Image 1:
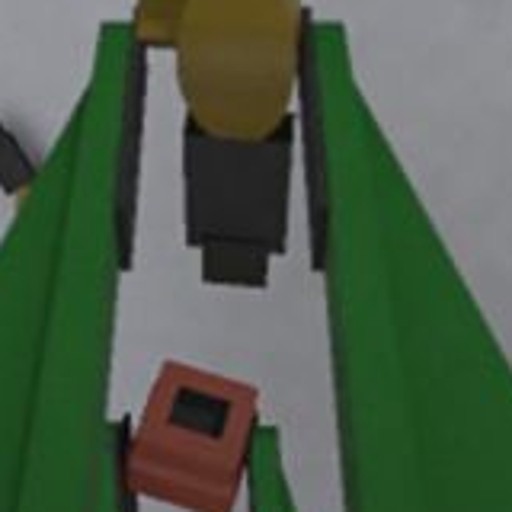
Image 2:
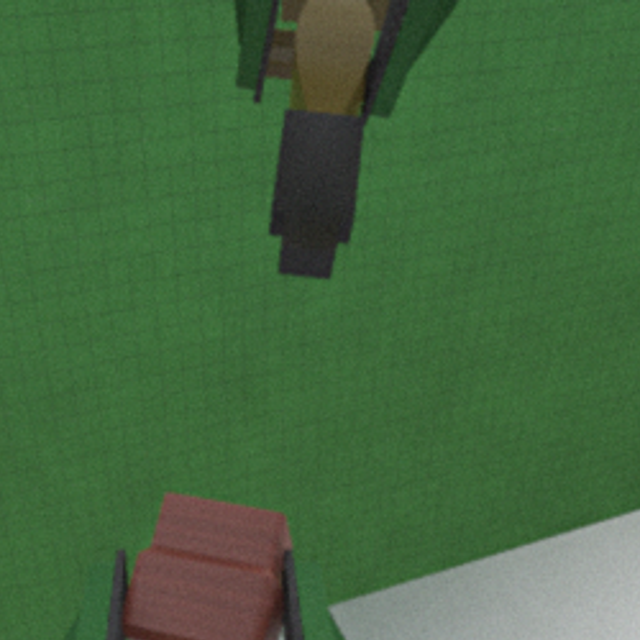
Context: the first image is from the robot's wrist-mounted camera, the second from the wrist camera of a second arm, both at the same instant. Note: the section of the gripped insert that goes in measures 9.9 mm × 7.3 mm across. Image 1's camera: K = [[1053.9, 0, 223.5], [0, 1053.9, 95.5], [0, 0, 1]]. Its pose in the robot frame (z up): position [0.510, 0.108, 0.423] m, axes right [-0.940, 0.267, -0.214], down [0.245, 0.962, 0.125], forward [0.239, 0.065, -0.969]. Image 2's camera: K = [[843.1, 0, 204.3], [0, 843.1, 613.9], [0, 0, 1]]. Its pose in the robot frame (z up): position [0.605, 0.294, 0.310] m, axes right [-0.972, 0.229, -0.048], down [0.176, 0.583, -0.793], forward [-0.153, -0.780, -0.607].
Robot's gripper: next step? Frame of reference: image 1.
Swing the gripped insert's rear end 7° right and 5° closer to the camera, pivoting on its tip. Turn it 9° clockwise, as seen from its rear end. Shift the gripped insert 1.1 mm left and 0.9 mm closer to the camera. Then push it straight in.
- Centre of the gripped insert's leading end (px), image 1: (236, 268)
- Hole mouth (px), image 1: (199, 412)
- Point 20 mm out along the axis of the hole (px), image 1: (210, 362)
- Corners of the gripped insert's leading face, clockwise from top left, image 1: (209, 248), (268, 253), (264, 289), (204, 283)
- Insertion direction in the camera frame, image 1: [-0.11, 0.66, 0.74]
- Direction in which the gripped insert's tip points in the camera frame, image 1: [0.00, 0.74, 0.68]
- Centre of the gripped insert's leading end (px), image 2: (306, 263)
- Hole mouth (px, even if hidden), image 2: (231, 521)
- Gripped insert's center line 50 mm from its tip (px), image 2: (332, 52)
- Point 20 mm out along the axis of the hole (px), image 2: (260, 412)
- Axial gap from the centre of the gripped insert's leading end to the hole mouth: 50.1 mm
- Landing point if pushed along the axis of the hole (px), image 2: (237, 524)
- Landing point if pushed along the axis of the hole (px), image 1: (206, 408)
